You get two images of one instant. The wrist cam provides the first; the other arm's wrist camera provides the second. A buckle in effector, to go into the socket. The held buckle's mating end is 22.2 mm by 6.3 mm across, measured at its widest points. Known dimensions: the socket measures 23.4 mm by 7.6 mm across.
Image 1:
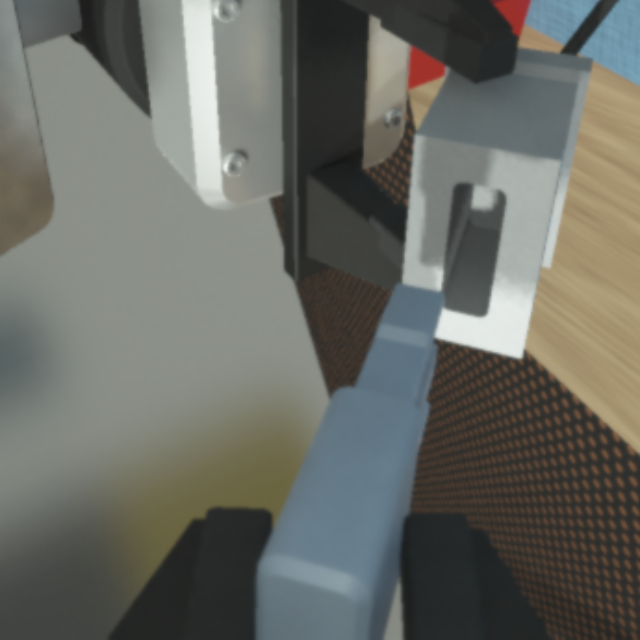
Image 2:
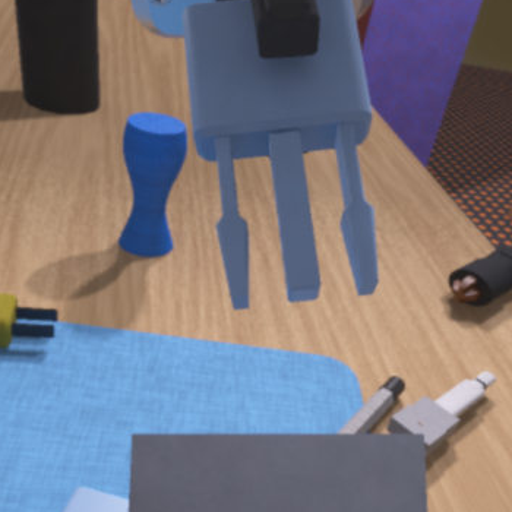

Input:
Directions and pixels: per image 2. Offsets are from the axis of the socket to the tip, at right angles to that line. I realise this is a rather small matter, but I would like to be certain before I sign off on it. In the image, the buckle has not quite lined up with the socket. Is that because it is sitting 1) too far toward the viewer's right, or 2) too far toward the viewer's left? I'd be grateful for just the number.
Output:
1
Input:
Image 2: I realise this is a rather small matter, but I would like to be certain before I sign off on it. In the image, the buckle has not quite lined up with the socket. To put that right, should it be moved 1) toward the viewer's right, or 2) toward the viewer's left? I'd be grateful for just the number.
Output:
2
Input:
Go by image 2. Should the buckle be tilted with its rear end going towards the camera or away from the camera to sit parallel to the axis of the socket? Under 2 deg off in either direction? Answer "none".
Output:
Towards
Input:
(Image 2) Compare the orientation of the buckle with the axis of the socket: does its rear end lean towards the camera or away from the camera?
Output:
Away
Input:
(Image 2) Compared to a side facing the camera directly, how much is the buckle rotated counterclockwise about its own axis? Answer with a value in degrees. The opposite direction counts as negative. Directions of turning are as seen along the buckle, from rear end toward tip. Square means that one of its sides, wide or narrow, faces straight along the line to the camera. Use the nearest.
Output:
4
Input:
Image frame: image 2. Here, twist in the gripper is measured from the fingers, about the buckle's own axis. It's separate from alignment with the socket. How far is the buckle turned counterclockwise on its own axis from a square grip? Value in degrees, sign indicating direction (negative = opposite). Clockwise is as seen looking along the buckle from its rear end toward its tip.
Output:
-2
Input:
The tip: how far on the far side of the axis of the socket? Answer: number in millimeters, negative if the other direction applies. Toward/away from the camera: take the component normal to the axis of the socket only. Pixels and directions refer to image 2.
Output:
-3.6
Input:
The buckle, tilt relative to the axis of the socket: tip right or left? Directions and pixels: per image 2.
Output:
Right
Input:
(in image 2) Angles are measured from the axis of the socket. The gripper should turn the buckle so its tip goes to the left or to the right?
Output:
So the tip goes to the left.
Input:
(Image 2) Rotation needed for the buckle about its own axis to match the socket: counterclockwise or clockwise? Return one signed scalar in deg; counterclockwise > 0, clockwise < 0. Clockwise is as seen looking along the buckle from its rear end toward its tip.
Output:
0
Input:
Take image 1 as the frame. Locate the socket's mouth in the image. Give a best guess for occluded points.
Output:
[471, 253]
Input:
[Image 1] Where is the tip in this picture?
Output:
[412, 351]
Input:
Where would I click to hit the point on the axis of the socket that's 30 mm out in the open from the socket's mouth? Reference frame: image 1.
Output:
[421, 398]
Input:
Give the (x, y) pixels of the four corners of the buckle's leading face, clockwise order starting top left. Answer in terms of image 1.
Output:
[396, 282], [445, 292], [427, 415], [382, 404]
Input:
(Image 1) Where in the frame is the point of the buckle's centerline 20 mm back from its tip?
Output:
[378, 457]
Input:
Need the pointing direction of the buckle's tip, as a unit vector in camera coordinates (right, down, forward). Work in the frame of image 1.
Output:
[0.27, -0.42, 0.87]
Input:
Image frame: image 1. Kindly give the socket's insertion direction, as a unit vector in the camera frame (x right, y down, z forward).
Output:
[0.32, -0.51, 0.80]
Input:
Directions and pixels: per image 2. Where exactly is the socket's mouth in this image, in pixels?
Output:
[277, 436]
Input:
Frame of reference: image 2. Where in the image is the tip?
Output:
[304, 295]
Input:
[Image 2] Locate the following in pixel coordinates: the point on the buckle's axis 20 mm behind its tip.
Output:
[287, 165]
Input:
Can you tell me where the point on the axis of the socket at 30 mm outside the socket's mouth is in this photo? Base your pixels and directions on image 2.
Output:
[277, 229]
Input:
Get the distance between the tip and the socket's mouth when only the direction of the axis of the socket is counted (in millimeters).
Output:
19.0
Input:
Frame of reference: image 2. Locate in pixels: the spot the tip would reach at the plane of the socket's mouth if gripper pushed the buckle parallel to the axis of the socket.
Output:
[305, 435]
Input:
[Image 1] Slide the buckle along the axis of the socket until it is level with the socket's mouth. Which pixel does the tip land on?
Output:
[444, 267]
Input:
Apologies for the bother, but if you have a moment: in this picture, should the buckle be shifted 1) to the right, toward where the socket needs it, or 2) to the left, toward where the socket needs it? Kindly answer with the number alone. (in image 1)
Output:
1
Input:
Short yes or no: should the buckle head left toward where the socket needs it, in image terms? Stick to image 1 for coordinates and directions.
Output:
No
